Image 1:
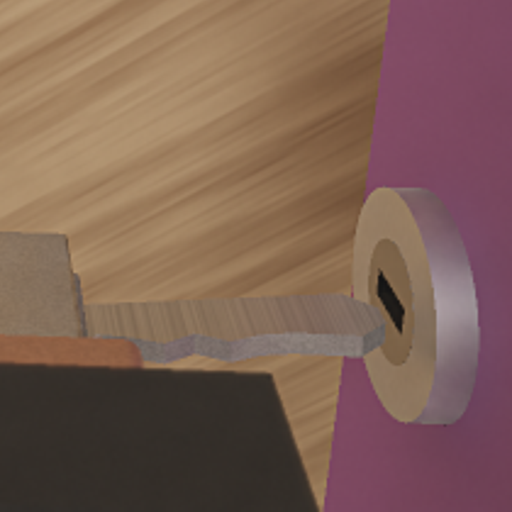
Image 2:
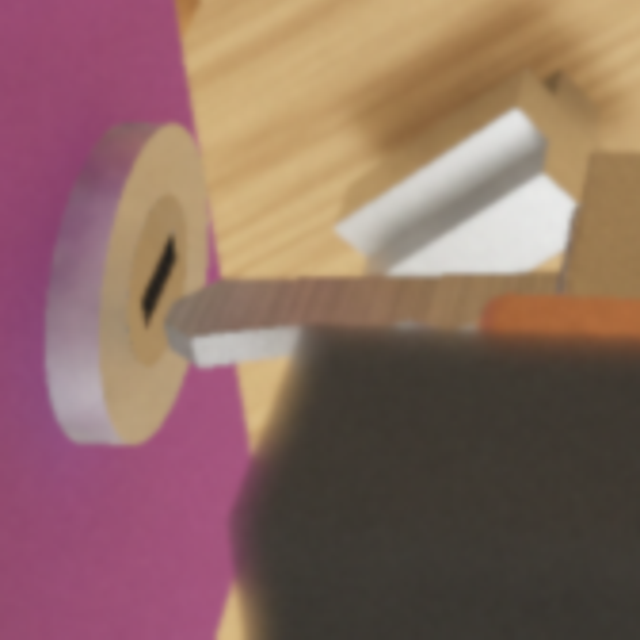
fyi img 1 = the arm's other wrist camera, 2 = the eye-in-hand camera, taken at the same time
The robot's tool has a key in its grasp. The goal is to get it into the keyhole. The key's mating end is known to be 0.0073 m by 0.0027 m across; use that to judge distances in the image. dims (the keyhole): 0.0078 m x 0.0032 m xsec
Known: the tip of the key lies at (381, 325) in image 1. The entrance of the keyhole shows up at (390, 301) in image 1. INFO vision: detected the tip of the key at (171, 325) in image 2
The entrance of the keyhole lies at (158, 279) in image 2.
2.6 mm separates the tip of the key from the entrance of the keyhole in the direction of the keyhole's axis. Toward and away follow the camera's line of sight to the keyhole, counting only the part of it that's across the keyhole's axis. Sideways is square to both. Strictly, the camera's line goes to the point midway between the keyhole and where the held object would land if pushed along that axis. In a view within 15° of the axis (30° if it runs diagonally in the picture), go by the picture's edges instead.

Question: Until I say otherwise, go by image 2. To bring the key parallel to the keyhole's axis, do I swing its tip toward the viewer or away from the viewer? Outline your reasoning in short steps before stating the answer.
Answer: If it were straight, the key would be seen about 72° from end-on
It's seen about 67° from end-on
Its tail end leans 72 - 67 = 5° toward the viewer, so its tip points away from the viewer
So: toward
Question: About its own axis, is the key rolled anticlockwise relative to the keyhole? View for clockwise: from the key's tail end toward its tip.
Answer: no
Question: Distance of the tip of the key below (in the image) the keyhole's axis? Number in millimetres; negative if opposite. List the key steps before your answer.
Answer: Tip at (171, 325), keyhole at (158, 279)
Gap along the axis ≈ 2.6 mm
Pushed straight in, it lands at (139, 324)
Its miss has a component of 46.6 px toward the bottom of the picture
Scale that way ≈ 13.43 px/mm
Offset = 46.6 / 13.43 = 3.5 mm
So: 3.5
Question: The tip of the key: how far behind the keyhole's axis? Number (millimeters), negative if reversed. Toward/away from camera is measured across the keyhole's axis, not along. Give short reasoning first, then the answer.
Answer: Image 2: tip at (171, 325), keyhole at (158, 279)
Image 1: tip at (381, 325), keyhole at (390, 301)
Let g be the gap along the axis, d the offset away from image 2's camera, and s the offset downward in image 2
s ≈ 3.5 mm
In image 2 it looks 1.4 mm out along the axis: 0.95 g + 0.33 d = 1.4
In image 1 it looks 2.5 mm across the axis (down is positive): -0.99 d - 0.17 s = 2.5
Solving: g = 2.6 mm, d = -3.1 mm
So: -3.1
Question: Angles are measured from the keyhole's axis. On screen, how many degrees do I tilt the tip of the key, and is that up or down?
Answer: 3°, up
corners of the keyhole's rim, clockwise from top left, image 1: (380, 267), (405, 309), (401, 336), (376, 292)
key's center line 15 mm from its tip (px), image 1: (237, 331)
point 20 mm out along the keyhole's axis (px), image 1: (205, 293)
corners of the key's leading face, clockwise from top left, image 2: (172, 302), (179, 329), (169, 349), (162, 321)
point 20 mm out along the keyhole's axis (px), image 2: (401, 285)
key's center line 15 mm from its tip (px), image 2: (356, 321)
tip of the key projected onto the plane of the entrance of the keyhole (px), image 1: (406, 326)
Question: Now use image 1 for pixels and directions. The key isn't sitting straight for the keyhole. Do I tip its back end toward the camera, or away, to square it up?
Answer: Toward
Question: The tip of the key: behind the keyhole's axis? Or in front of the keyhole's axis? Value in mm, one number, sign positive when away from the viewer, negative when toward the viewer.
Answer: -3.9
